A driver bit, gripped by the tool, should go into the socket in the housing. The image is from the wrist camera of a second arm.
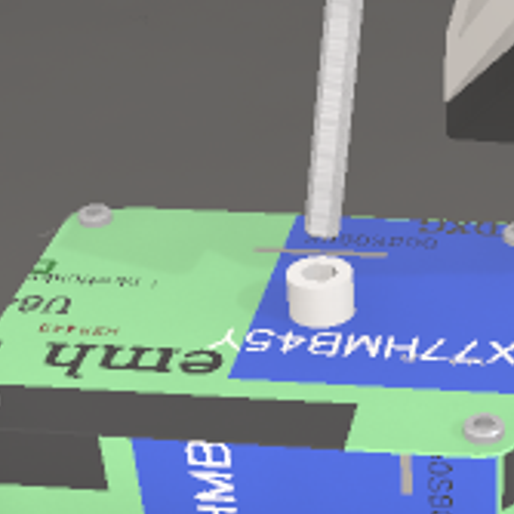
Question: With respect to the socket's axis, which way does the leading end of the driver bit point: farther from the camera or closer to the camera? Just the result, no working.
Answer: closer
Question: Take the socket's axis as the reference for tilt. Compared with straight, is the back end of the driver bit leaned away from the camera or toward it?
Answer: Away from the camera
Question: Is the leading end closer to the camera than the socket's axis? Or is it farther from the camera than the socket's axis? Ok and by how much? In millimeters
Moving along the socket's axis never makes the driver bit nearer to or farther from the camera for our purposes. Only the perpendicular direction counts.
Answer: farther, 10.5 mm
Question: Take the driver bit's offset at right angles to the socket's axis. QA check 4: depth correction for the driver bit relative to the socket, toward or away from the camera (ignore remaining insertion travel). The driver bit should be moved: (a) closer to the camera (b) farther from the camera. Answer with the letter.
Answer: a
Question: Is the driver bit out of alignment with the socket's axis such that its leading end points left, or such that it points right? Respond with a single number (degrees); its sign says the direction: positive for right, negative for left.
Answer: -10
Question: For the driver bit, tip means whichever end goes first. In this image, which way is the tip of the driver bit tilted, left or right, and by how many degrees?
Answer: Left, 10 degrees
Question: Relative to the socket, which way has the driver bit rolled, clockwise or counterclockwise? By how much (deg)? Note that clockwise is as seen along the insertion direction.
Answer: Can't tell exactly from this view: probably between 28° clockwise and 12° counterclockwise. A closer look or another angle would help.
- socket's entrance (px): (319, 272)
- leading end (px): (321, 234)
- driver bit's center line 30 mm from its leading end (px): (340, 39)
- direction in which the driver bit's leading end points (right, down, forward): [-0.13, 0.92, 0.37]
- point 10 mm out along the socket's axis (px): (314, 213)
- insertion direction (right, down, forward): [0.02, 0.79, 0.62]
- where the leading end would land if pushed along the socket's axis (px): (321, 239)
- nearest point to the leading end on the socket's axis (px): (318, 267)
